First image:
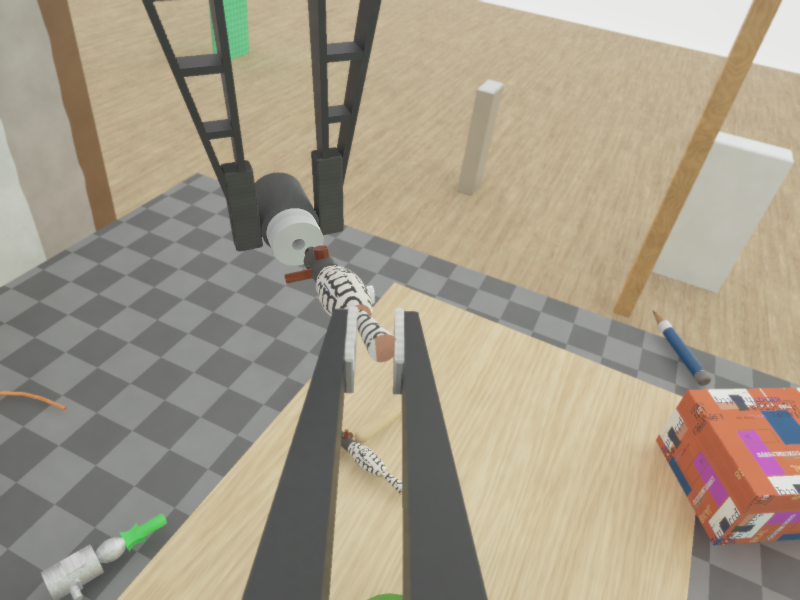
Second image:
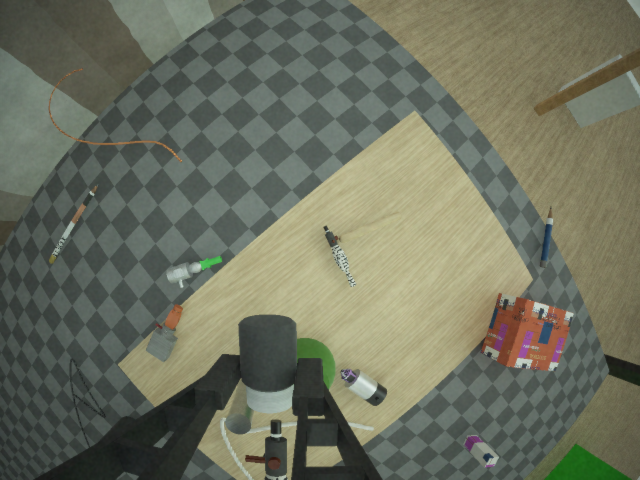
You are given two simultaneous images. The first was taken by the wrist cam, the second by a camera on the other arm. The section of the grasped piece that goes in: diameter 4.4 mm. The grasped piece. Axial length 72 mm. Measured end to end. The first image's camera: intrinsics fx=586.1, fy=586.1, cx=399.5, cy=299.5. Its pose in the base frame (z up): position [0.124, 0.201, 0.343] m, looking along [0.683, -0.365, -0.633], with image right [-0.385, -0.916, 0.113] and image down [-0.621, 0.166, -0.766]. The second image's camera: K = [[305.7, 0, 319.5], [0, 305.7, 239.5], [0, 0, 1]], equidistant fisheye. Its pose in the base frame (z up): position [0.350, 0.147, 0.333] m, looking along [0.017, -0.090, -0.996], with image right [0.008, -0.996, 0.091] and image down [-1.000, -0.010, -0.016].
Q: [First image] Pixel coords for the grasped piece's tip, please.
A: [310, 252]
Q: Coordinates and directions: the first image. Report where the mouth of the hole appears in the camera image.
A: [298, 244]
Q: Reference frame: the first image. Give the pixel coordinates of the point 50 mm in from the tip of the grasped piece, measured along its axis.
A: [355, 311]
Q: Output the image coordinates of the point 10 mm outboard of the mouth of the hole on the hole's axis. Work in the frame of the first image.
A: [306, 261]
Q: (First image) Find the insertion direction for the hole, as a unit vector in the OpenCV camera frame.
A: [-0.38, -0.63, 0.67]
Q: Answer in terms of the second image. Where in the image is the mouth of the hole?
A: [270, 401]
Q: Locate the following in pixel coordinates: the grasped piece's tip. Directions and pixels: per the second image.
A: [276, 420]
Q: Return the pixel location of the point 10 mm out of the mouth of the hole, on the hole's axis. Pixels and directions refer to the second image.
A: [271, 421]
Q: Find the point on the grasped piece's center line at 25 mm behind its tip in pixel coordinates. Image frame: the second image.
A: [276, 475]
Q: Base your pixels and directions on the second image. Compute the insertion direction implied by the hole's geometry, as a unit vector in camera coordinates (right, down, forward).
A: [0.01, -1.00, 0.00]
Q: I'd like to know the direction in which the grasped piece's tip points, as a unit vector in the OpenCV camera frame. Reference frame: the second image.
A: [0.02, -0.95, 0.31]
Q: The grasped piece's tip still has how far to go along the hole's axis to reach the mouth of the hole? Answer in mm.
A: 8.1 mm
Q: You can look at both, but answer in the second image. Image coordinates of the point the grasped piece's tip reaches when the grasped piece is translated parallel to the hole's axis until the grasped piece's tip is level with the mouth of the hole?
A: [275, 404]
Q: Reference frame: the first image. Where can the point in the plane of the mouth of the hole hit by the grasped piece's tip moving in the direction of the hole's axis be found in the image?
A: [304, 239]
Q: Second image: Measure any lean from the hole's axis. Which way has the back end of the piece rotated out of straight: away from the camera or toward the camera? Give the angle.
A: Toward the camera, 17.4°
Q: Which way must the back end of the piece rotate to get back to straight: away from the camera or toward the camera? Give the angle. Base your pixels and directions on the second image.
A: Away from the camera, 17.4°
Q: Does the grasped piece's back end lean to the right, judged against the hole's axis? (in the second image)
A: no
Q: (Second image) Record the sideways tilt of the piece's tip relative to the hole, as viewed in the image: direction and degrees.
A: Right, 3.4°
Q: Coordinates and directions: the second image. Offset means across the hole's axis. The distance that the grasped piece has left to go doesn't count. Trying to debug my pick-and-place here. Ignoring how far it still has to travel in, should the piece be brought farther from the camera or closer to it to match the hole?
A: Farther
